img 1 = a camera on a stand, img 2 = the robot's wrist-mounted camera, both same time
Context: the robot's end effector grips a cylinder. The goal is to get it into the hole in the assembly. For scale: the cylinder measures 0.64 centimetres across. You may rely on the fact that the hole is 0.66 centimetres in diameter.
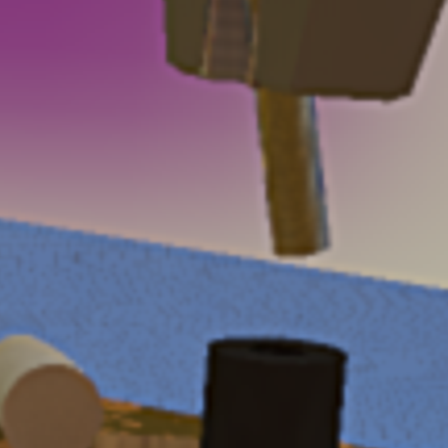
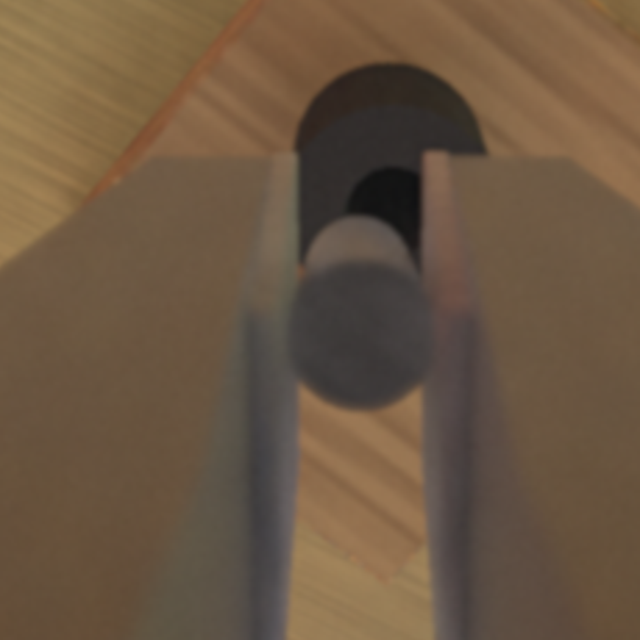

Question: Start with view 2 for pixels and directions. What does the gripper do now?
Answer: Swing the cylinder's back end 14.3° further from the camera, pivoting on its tip. Shift the cylinder 2 mm to the right. Then guide it straight in.
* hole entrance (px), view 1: [277, 349]
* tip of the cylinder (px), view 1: [301, 248]
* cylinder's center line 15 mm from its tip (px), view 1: [286, 115]
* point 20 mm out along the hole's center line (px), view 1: [292, 168]
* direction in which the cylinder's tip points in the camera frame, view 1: [0.16, 0.90, 0.40]
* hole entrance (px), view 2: [393, 211]
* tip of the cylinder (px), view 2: [358, 267]
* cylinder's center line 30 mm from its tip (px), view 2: [361, 330]
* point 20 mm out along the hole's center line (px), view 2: [401, 313]
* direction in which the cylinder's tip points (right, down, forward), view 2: [-0.01, 0.06, 1.00]
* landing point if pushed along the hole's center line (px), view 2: [358, 212]
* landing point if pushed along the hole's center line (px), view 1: [292, 353]

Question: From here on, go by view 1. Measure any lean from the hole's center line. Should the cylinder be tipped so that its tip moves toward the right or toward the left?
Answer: Its tip should move toward the left.
